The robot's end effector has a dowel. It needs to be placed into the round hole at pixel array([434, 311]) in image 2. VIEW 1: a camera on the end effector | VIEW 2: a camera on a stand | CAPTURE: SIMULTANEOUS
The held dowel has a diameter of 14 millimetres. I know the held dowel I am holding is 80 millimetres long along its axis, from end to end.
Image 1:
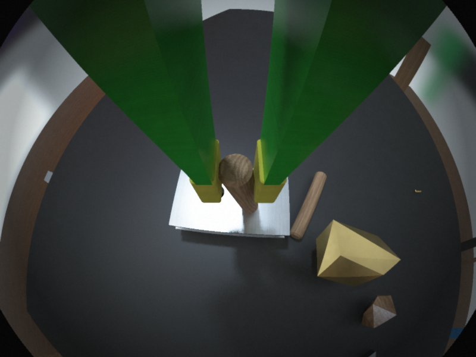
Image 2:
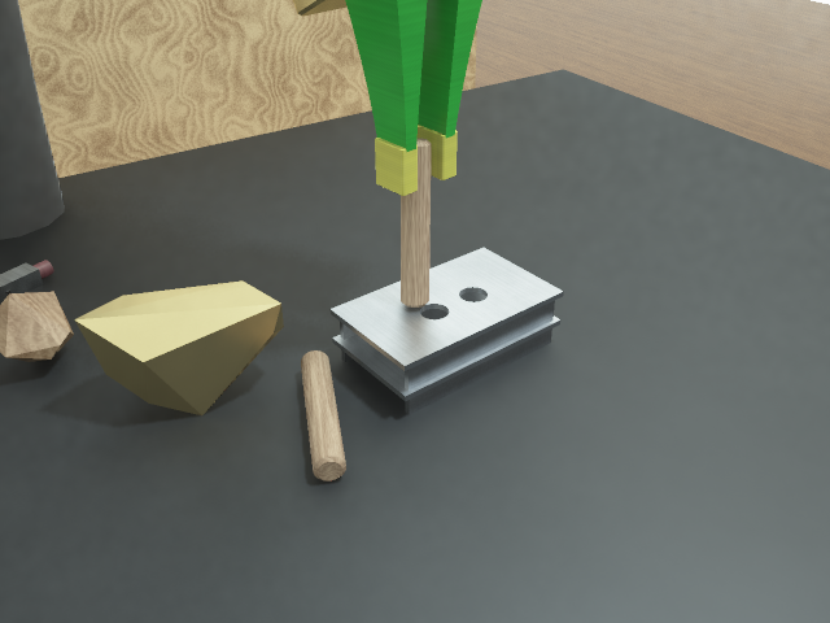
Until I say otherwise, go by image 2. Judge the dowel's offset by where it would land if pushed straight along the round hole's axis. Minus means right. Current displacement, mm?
9.6 mm
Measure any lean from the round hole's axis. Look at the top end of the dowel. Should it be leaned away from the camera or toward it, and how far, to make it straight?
Toward the camera, 11 degrees
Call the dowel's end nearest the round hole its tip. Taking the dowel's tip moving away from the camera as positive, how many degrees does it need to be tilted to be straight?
11°
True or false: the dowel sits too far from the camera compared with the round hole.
True
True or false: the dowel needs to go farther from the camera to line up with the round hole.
False
